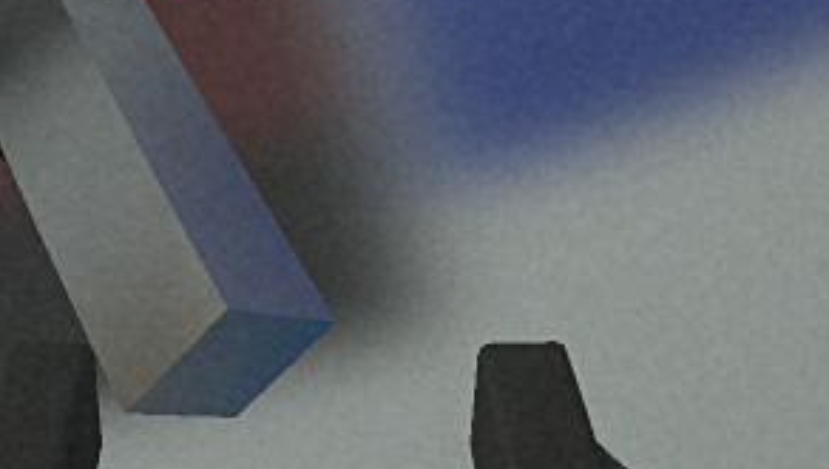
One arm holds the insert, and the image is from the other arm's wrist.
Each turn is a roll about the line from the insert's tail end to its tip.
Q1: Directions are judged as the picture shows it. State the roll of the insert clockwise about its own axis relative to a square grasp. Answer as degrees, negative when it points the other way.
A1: 14.4
